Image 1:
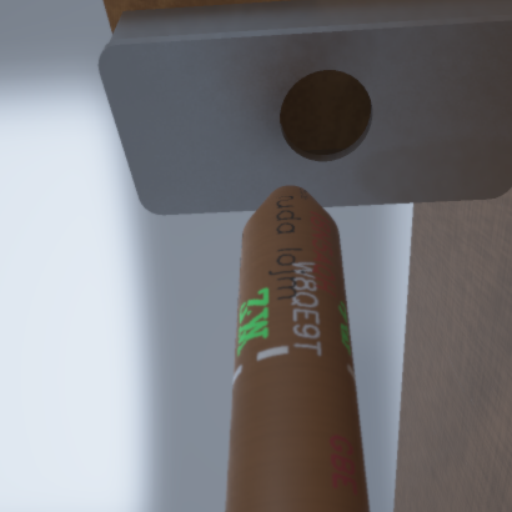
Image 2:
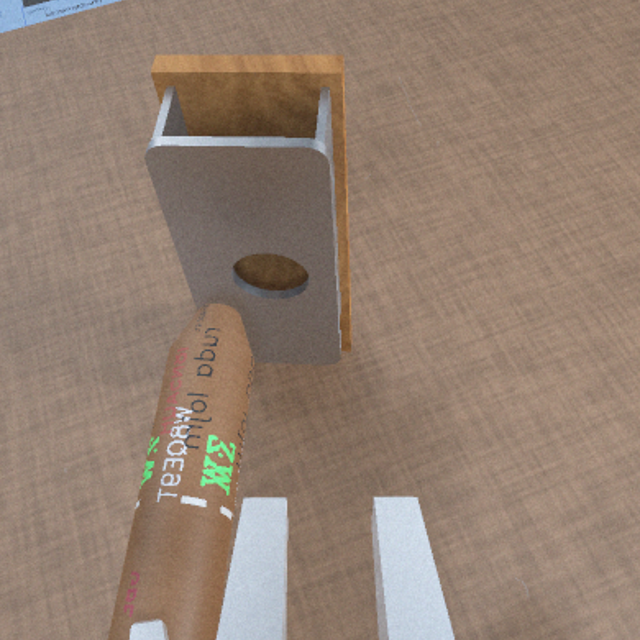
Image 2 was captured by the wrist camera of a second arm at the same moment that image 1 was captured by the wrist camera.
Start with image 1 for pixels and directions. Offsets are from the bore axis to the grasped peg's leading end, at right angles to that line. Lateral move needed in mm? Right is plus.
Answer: 13.8 mm

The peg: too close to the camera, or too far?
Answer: Too far
